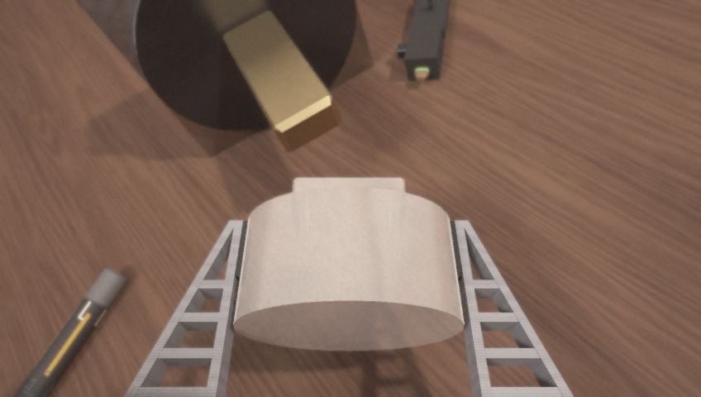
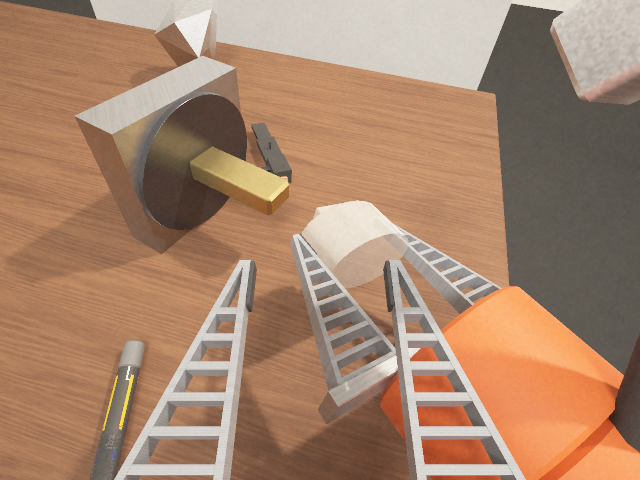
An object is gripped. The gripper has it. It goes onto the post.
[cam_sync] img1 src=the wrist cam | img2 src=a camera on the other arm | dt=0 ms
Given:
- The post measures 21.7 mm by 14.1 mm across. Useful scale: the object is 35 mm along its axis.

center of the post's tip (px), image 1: (311,128)
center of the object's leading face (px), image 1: (348,199)
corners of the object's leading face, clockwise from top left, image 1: (292,177), (405,177), (397,219), (299,219)
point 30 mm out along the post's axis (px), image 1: (351,192)
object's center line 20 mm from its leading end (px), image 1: (348,267)
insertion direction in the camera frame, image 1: [-0.43, -0.69, 0.58]
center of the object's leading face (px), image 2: (331,218)
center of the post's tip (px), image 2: (280,199)
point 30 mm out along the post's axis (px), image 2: (323,219)
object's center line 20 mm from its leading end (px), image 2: (353,242)
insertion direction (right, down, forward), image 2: [-0.86, -0.42, 0.30]
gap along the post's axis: 0.0359 m
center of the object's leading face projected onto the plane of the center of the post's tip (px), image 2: (278,193)
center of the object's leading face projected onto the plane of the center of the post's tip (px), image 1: (299,120)
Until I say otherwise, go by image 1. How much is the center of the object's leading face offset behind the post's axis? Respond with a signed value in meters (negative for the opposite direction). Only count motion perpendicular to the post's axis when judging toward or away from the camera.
-0.0060
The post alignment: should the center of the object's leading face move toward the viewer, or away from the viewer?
away
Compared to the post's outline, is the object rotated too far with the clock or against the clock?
with
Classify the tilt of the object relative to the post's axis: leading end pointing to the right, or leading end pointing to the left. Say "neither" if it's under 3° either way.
right
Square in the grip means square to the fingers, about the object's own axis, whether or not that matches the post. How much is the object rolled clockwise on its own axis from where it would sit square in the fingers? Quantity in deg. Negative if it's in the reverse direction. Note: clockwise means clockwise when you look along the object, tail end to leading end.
0
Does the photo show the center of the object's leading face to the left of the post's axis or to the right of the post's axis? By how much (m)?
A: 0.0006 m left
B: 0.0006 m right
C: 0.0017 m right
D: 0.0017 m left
D
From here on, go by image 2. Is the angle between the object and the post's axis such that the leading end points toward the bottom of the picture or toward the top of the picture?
up
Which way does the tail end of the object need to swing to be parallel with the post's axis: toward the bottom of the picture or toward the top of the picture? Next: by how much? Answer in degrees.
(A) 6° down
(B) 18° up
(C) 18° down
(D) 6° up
B
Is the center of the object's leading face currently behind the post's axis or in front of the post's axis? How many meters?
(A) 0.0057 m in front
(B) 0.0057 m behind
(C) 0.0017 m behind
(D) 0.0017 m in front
A
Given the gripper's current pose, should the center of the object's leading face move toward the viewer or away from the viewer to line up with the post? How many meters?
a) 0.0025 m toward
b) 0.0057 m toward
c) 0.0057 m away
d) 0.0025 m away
c
